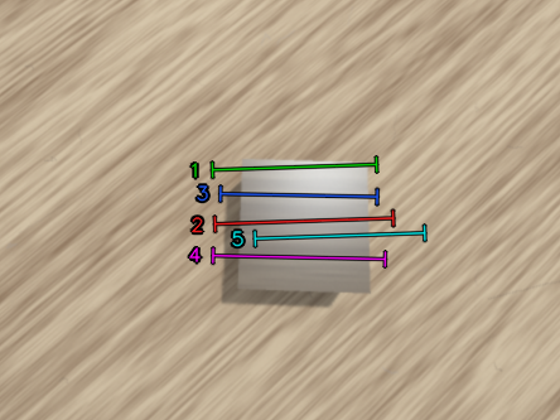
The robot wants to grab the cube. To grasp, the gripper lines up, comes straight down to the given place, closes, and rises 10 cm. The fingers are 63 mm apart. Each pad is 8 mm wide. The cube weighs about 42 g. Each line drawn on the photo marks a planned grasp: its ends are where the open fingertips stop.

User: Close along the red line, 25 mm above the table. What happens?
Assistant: It's held firmly, and lifts cleanly.
